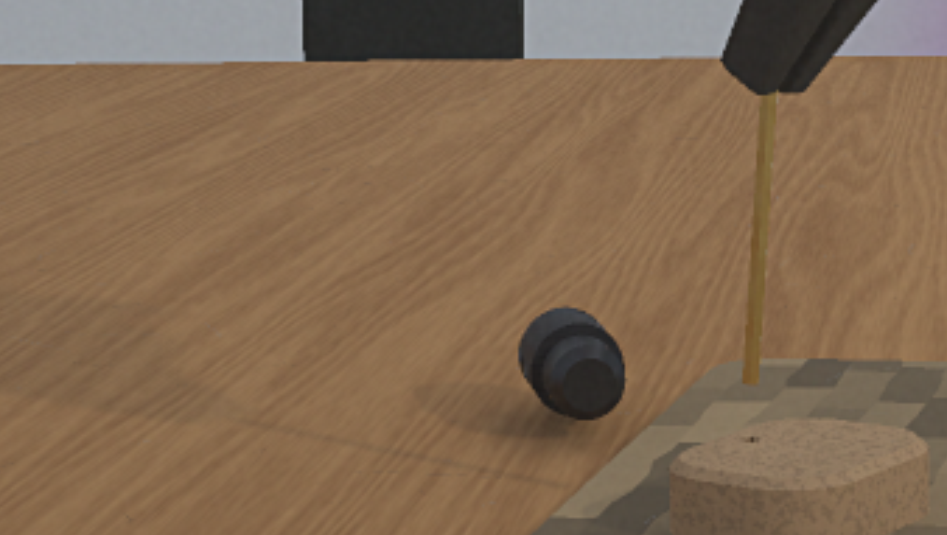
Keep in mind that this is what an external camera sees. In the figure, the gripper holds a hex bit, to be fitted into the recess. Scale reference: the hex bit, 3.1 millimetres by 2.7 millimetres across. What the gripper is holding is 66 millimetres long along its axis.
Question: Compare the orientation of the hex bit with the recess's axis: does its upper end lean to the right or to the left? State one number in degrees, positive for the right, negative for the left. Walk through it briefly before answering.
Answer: Bottom at (750, 383)
30 mm back along its center line: (761, 209)
If it were straight, that would be at (747, 207)
The difference has a component of 14.3 px to the right
At about 5.93 px/mm, that's 14.3 / 5.93 = 2.4 mm
Its upper end leans asin(2.4 / 30) = 5° that way, so its bottom points to the left
Answer: 5
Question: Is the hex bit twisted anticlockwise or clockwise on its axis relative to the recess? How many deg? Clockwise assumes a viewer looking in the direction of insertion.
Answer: Hard to tell from this view: probably between 23° clockwise and 47° anticlockwise. A closer look or another angle would help.
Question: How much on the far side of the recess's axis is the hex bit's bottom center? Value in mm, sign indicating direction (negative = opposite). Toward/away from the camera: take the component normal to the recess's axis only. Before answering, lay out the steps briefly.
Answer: Bottom at (750, 383), recess at (750, 439)
Gap along the axis ≈ 9.0 mm
Pushed straight in, it lands at (751, 435)
Its miss has a component of 3.8 px further from the camera
Scale that way ≈ 1.36 px/mm
Offset = 3.8 / 1.36 = 2.8 mm
Answer: 2.8
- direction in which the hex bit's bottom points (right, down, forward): [-0.07, 0.99, 0.09]
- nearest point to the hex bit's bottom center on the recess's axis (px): (749, 386)
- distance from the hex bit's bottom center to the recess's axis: 2.8 mm
